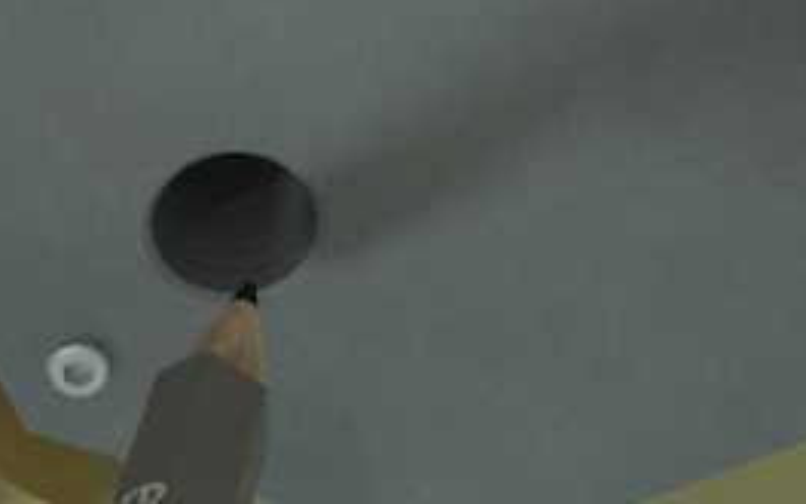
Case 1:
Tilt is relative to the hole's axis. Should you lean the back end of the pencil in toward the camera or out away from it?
away
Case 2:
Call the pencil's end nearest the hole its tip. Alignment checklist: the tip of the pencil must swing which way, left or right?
left
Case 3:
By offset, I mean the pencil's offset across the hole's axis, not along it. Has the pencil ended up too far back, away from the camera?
Yes
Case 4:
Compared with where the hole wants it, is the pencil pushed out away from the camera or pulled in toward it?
Pushed out
